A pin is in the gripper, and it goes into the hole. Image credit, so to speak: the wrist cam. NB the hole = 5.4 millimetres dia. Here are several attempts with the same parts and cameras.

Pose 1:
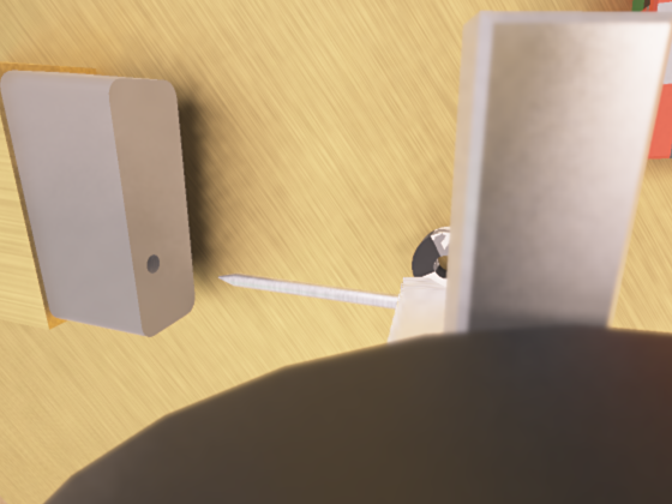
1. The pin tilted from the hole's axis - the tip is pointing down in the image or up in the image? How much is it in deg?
2 degrees down

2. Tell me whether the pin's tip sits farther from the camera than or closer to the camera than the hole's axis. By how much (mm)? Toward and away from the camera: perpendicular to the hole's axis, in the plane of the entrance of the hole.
1.0 mm closer

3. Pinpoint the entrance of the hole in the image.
(153, 264)

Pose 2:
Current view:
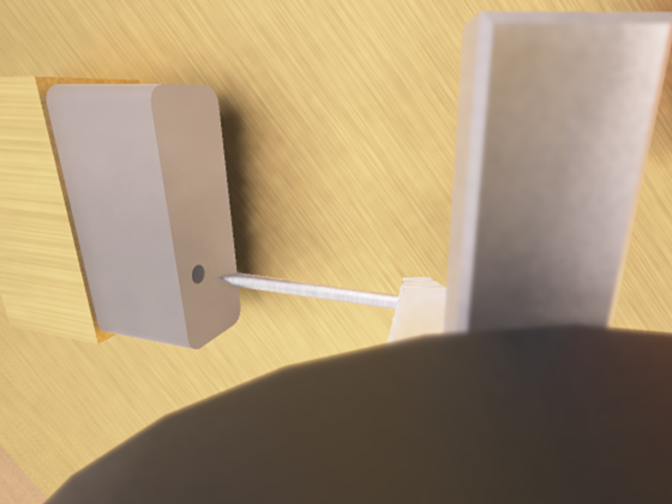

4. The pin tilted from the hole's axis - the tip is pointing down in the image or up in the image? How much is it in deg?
0 degrees

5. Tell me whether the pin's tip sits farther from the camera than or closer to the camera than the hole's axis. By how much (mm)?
0.0 mm

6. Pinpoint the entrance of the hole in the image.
(198, 274)

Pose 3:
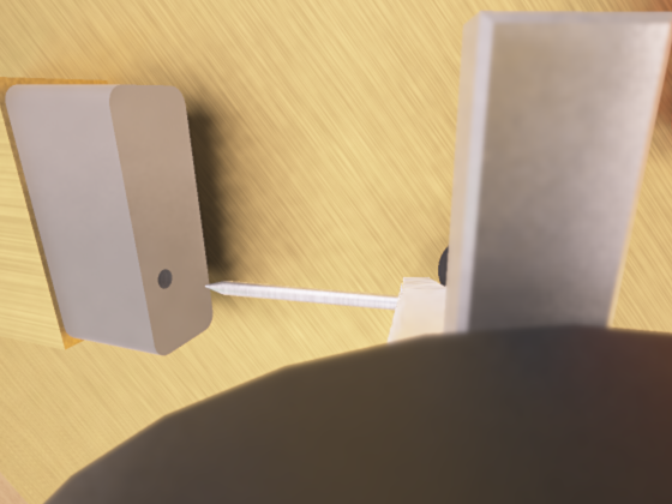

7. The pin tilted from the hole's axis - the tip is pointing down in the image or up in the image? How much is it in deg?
3 degrees down

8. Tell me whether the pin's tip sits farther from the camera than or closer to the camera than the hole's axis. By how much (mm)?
1.2 mm closer

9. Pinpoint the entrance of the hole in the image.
(165, 279)

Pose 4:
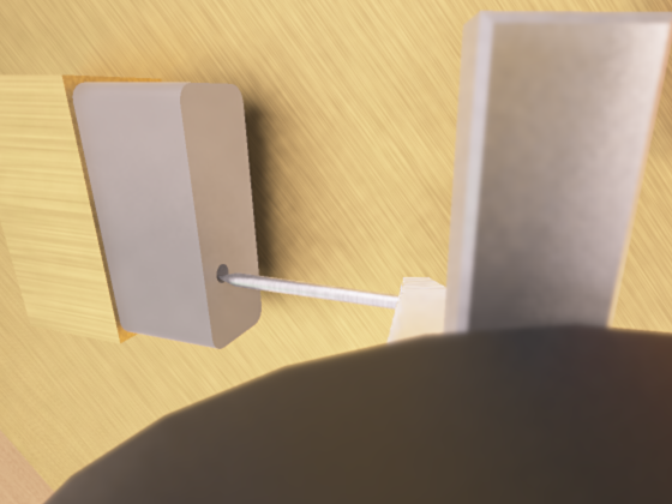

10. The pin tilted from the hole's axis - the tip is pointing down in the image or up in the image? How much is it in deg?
0 degrees

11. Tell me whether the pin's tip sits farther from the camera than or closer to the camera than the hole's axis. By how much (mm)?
1.6 mm closer

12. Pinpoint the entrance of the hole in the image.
(222, 273)

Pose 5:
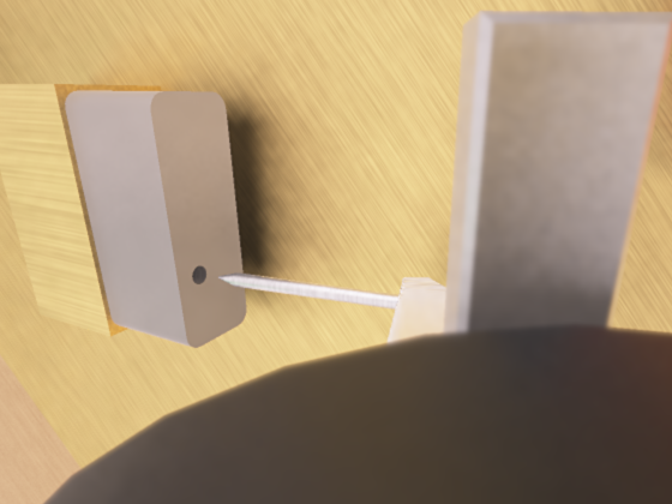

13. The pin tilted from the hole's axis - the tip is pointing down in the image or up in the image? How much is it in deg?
3 degrees down

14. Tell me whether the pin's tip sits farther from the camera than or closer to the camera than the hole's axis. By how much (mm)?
2.3 mm closer

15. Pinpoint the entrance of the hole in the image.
(199, 275)

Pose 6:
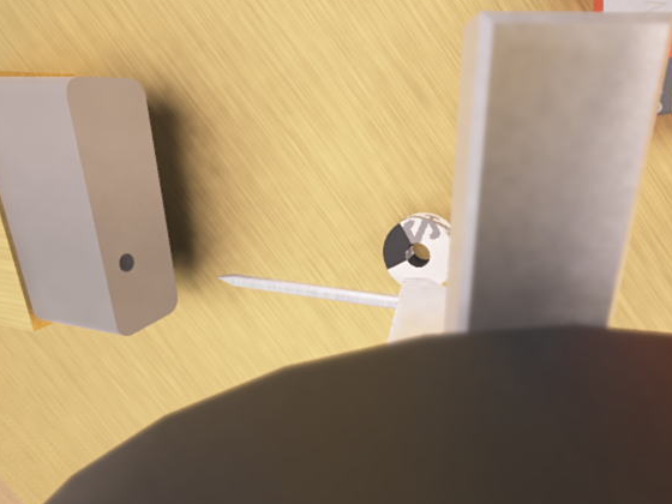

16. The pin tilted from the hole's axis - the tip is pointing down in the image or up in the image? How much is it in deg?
0 degrees

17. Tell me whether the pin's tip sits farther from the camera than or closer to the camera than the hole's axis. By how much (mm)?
3.0 mm farther

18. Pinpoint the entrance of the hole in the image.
(126, 262)

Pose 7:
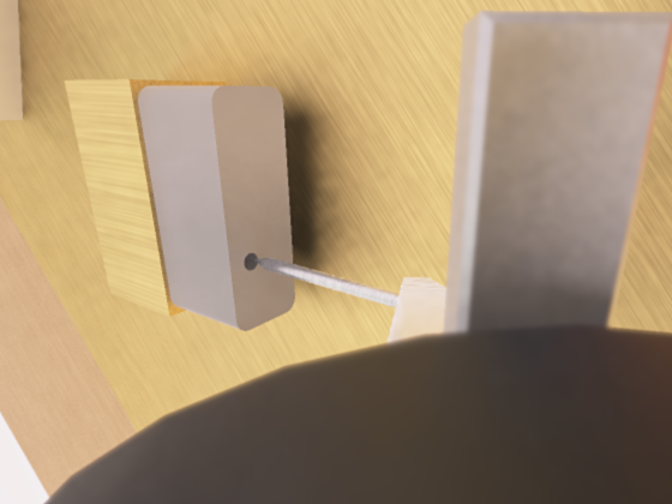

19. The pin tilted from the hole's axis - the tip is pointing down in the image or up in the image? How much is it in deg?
1 degree up

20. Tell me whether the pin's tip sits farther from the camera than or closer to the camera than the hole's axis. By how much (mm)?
1.3 mm farther

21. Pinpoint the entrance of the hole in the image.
(251, 261)

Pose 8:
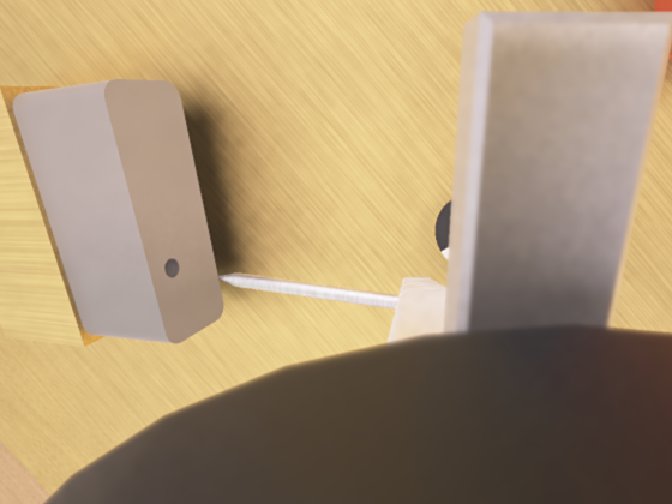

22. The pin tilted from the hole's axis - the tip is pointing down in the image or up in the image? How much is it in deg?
5 degrees up

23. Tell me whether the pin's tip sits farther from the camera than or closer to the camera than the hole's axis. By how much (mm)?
2.4 mm farther

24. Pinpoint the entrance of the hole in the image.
(172, 268)
